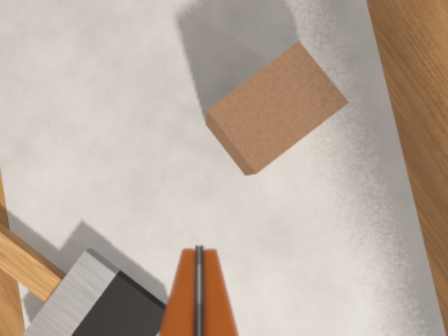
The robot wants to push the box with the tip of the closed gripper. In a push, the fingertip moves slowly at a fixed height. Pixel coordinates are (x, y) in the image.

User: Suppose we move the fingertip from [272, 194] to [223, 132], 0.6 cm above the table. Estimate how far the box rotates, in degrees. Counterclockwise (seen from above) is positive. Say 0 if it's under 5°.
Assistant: -45
